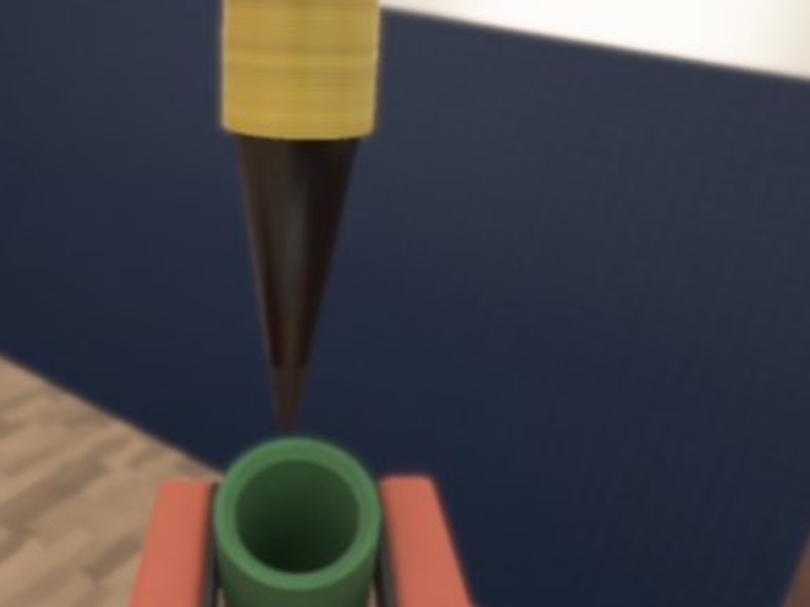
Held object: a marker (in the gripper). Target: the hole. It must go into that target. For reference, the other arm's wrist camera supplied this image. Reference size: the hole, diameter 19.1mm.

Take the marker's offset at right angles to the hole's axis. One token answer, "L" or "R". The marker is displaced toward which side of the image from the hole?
L
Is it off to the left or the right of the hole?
left
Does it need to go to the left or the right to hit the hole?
right
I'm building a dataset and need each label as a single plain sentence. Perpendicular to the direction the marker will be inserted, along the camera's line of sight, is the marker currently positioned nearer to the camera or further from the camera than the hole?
It is positioned further from the camera.
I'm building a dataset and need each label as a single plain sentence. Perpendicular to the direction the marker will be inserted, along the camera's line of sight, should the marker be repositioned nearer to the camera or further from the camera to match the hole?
It should be repositioned nearer to the camera.
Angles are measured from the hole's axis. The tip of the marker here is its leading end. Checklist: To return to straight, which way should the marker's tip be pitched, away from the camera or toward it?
The tip should be pitched 21° away from the camera.
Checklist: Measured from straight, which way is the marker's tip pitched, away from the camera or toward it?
The tip is pitched 21° toward the camera.
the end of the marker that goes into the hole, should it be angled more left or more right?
right
